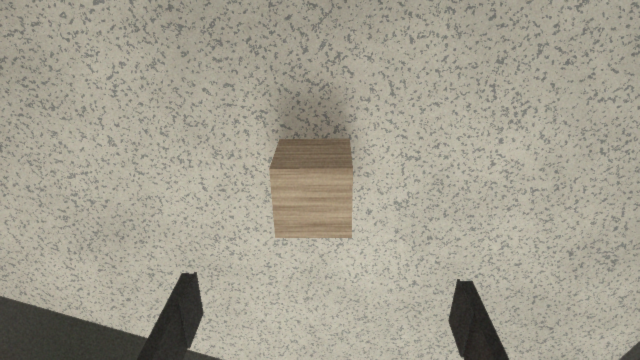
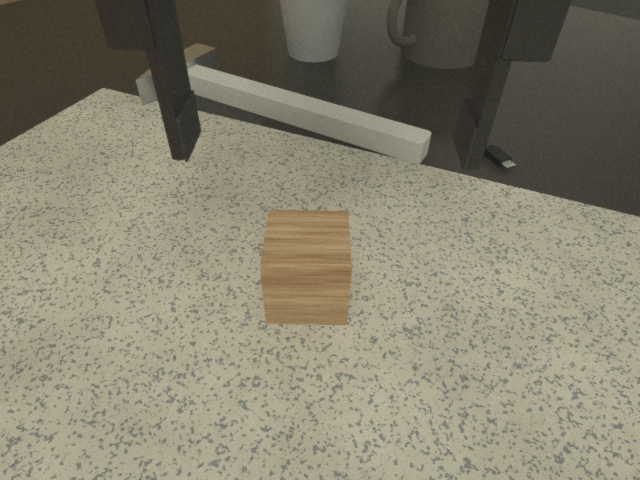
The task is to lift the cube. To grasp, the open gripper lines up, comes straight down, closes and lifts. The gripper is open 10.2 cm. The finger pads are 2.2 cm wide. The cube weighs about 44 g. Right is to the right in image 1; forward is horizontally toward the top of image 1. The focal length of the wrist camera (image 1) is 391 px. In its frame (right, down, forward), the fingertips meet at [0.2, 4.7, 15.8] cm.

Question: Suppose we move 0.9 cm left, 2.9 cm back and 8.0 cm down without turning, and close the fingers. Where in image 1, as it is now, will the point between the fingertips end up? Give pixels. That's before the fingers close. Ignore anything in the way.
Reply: [313, 240]

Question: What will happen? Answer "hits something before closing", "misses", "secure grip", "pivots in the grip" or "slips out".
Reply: misses
